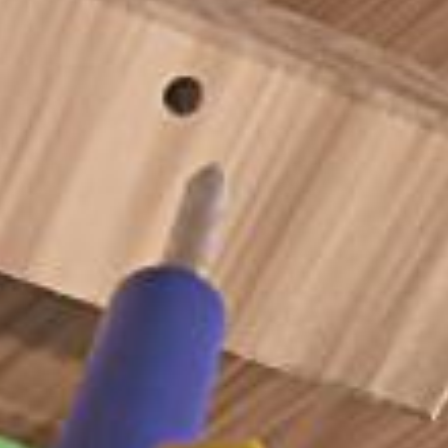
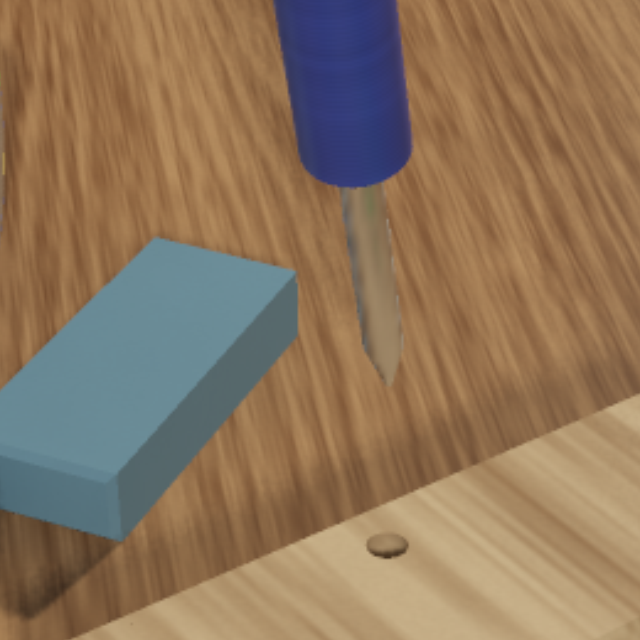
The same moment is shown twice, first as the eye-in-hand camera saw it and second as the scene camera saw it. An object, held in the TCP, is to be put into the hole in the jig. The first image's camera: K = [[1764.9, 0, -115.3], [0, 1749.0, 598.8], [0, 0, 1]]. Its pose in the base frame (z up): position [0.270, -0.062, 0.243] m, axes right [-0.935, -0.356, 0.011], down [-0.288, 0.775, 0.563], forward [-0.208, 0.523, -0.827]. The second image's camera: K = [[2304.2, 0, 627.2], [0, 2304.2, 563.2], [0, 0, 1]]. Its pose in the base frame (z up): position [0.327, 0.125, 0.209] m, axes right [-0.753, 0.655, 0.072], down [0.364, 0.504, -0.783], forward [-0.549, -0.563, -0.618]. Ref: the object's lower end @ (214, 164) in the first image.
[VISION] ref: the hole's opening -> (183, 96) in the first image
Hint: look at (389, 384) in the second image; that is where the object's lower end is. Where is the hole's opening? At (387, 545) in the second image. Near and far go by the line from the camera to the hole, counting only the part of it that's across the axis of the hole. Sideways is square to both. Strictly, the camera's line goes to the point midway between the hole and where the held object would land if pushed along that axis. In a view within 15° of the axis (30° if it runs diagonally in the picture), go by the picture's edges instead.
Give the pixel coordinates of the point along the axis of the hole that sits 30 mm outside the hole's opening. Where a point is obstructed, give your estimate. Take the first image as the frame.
(235, 207)
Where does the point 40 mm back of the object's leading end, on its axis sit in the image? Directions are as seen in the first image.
(147, 379)
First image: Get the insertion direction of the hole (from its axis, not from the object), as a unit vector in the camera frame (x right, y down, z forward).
[-0.01, -0.56, 0.83]
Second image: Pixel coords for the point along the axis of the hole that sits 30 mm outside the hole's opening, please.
(389, 284)
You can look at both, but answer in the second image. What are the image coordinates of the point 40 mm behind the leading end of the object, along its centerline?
(343, 58)
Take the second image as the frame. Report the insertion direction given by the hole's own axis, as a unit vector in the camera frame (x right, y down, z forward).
[-0.07, 0.78, 0.62]
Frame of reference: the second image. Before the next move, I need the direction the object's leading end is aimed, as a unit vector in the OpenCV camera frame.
[0.01, 0.58, 0.81]
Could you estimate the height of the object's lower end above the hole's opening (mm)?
19.1 mm
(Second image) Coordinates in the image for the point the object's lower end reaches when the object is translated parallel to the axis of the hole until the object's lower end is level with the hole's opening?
(387, 545)
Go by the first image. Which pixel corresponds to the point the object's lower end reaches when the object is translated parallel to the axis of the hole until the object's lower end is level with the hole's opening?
(183, 96)
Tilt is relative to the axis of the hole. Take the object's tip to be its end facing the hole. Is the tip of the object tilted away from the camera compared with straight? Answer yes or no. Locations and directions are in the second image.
yes
